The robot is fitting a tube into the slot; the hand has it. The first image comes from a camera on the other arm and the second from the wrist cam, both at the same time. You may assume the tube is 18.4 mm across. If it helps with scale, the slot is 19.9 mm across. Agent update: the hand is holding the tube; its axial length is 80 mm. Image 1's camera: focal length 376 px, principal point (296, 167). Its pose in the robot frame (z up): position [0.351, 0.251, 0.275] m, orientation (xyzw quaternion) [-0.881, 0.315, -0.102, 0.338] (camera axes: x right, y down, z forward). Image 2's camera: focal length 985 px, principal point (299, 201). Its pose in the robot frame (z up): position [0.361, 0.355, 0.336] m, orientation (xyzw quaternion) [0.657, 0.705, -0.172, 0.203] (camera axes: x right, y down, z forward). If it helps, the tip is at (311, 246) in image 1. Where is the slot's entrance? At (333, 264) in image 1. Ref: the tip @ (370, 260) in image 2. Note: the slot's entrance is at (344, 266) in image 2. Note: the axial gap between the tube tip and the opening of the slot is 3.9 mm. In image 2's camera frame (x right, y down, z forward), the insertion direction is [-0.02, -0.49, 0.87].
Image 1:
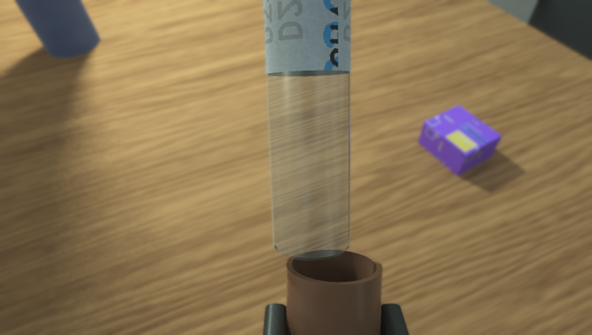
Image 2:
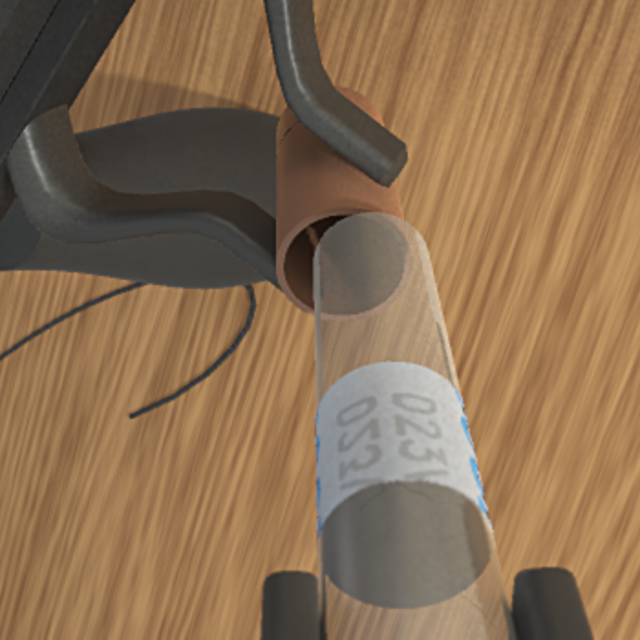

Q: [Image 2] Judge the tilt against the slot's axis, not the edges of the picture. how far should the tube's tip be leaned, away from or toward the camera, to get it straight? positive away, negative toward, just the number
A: -3°
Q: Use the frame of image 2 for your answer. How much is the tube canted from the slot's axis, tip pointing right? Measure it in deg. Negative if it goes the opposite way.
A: +1
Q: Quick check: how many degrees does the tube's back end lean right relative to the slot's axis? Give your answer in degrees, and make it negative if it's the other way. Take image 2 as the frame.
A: -1
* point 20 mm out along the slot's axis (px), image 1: (335, 180)
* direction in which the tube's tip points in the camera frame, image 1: [0.03, 0.98, 0.18]
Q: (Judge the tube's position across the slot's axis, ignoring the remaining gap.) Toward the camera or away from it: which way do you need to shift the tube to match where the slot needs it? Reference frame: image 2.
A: Away
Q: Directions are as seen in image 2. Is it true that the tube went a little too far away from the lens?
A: No
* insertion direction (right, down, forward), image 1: [-0.01, 0.99, 0.13]
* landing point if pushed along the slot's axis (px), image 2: (368, 247)
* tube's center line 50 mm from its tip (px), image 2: (397, 479)
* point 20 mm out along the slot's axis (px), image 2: (351, 341)
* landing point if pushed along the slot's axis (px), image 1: (311, 262)
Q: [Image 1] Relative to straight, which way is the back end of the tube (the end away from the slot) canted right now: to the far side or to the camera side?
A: Camera side
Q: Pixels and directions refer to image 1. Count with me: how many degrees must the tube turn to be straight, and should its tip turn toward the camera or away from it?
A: 3 degrees, toward the camera.
